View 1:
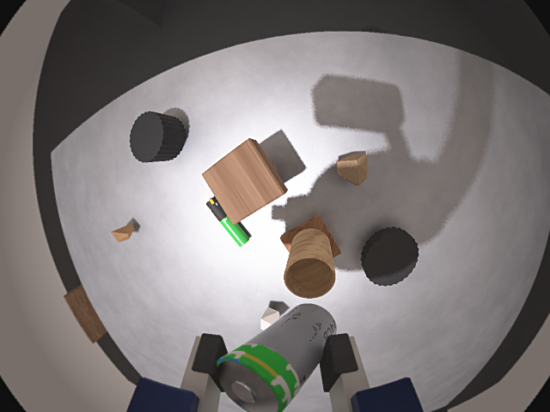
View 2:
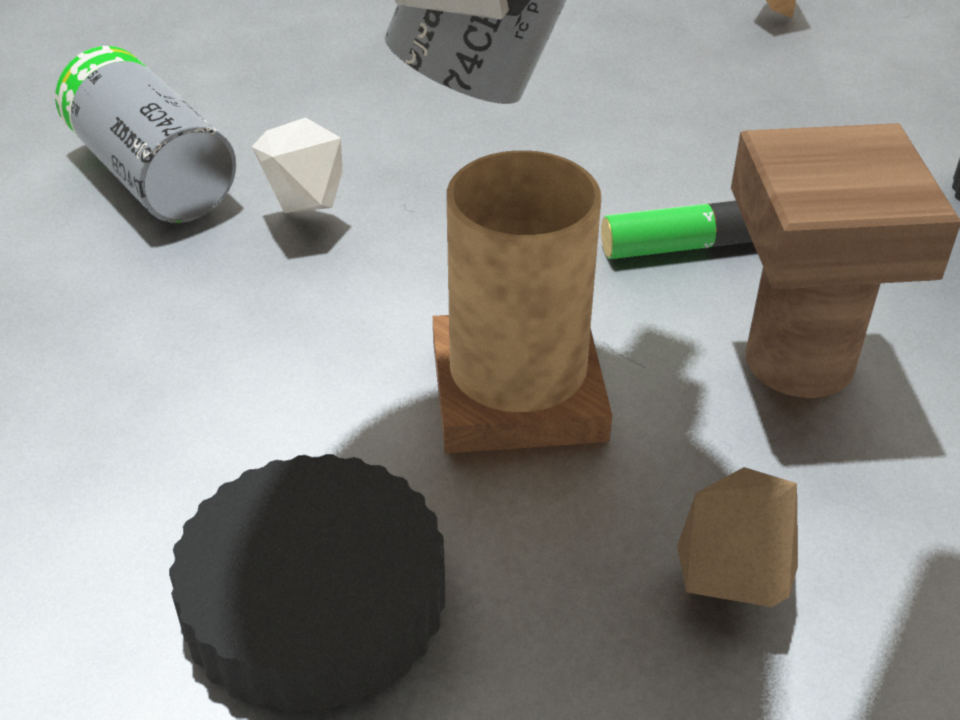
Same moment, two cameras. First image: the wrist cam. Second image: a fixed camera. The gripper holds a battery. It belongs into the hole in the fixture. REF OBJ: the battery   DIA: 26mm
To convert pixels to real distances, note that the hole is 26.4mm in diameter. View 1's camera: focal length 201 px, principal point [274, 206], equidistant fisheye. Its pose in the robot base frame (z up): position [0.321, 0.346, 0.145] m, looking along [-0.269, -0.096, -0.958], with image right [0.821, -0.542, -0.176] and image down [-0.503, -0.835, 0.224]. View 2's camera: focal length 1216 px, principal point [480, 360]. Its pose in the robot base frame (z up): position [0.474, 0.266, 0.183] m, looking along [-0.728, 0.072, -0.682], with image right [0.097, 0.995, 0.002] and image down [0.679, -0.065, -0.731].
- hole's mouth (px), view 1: [309, 279]
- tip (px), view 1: [311, 326]
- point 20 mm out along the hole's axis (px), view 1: [308, 302]
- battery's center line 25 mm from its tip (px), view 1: [286, 353]
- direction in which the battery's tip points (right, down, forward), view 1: [0.53, 0.06, 0.85]
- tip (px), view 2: [452, 68]
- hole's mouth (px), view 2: [523, 192]
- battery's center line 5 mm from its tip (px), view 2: [464, 42]
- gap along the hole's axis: 23.5 mm
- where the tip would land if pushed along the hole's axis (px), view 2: [454, 180]
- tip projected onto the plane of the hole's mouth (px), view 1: [312, 297]

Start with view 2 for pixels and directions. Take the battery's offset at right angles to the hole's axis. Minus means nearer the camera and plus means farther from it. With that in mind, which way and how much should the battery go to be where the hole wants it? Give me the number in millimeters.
-3.6 mm

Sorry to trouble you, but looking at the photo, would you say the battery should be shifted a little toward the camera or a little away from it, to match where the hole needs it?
toward

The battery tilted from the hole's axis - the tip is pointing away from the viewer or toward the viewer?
toward

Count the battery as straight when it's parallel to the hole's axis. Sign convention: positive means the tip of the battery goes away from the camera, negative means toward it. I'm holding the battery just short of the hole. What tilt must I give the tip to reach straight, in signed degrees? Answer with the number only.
14

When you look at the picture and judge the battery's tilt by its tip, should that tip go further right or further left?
The tip should go further right.

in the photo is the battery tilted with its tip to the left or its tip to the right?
left

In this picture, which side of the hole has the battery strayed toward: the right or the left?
It has strayed toward the left.

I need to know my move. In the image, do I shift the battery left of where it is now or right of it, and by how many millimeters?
Right of it, 13.0 mm

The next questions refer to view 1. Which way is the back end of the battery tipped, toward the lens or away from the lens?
Toward the lens

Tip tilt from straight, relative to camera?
17° away from the camera.
